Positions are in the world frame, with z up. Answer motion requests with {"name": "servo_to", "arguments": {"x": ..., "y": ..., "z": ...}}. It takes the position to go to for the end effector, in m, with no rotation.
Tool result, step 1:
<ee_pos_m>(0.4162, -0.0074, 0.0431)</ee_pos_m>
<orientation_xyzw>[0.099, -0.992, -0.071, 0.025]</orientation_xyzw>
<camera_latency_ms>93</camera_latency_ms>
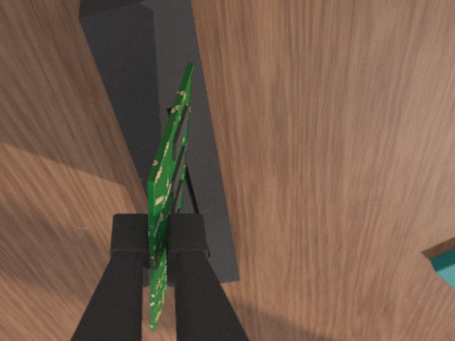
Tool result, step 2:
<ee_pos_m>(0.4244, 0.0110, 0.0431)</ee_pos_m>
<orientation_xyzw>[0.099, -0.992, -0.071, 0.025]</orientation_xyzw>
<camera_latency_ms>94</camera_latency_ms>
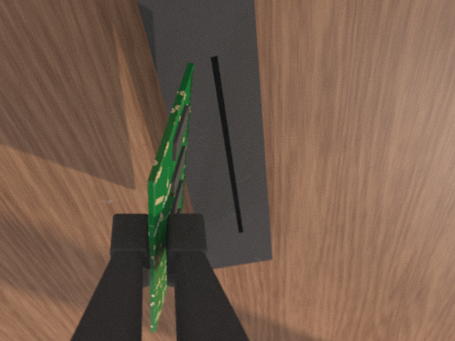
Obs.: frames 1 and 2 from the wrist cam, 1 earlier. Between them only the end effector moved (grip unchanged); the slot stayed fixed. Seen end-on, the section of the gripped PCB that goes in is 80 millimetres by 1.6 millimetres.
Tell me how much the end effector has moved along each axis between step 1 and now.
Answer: (0.0082, 0.0184, 0.0000)
